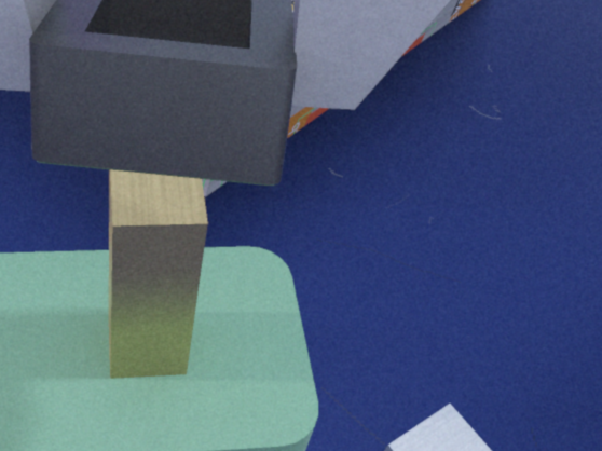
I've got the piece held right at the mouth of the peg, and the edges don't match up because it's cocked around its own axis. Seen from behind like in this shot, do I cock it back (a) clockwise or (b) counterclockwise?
b
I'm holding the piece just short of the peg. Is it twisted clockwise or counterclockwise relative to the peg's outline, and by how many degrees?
Clockwise, 10.8 degrees.
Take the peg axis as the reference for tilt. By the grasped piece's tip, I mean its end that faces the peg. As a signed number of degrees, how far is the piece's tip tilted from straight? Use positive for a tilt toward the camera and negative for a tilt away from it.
+17.5°
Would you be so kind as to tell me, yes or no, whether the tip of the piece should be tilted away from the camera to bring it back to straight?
Yes
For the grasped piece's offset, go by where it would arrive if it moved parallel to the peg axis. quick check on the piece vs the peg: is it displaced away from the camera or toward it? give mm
toward the camera, 13.9 mm
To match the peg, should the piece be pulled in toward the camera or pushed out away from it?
Pushed out
